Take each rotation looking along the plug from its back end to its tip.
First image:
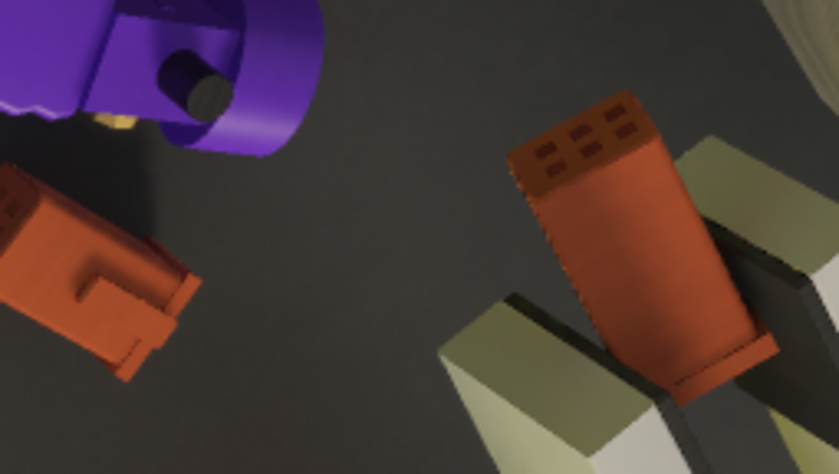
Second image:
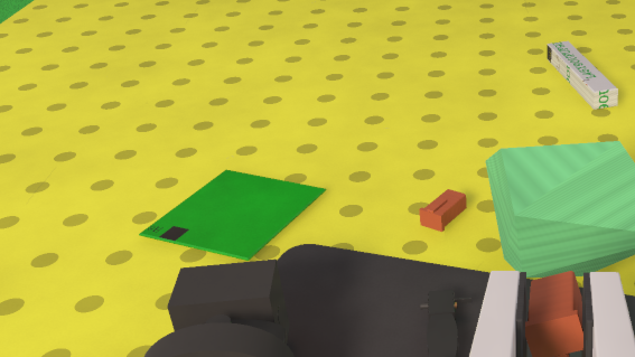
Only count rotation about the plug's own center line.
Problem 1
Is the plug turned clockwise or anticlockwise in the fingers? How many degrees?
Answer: anticlockwise, 16°
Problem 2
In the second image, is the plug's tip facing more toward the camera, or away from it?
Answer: away
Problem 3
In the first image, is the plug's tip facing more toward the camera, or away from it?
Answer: toward
